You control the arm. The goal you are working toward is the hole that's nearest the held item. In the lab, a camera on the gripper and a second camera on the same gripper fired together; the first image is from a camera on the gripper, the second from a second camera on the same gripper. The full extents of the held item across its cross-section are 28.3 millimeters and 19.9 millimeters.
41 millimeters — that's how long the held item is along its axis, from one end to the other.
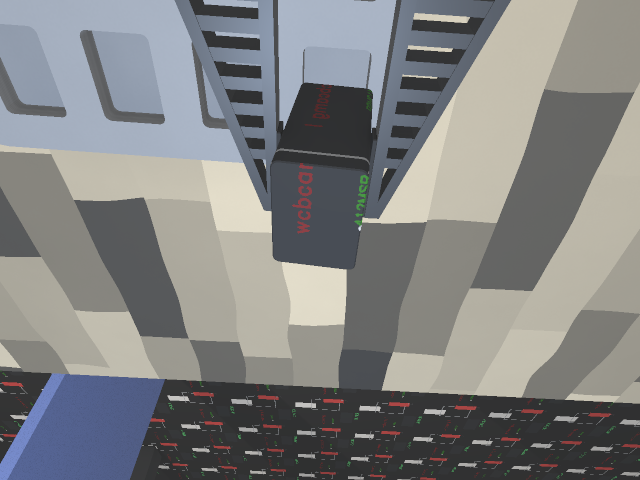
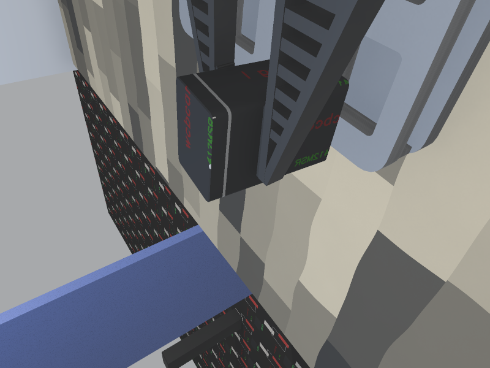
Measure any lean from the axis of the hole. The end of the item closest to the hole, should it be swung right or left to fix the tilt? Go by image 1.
It should be swung left.
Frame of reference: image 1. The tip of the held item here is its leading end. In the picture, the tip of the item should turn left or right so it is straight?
left
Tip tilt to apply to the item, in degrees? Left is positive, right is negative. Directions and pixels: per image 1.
+4°
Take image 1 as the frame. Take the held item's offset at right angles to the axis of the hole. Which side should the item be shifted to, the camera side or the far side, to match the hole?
The camera side, 3.0 mm.
